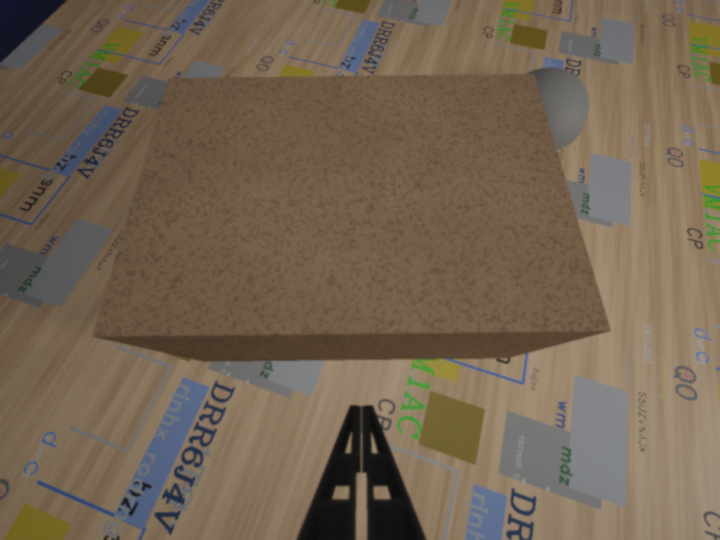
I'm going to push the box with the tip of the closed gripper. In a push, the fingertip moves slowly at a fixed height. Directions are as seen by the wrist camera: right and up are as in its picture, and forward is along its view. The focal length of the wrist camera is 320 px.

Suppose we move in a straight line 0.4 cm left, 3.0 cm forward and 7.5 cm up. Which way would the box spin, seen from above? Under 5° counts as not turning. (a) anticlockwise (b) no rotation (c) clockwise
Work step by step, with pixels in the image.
The push goes from (361, 412) to (352, 217).
In the image, it goes mostly up.
The center of mass is at (353, 231). Projected to the push's height, it's at (352, 207).
The push's line passes through the center of mass.
Pushing up, through the center of mass, slides it with almost no turn.
Answer: b
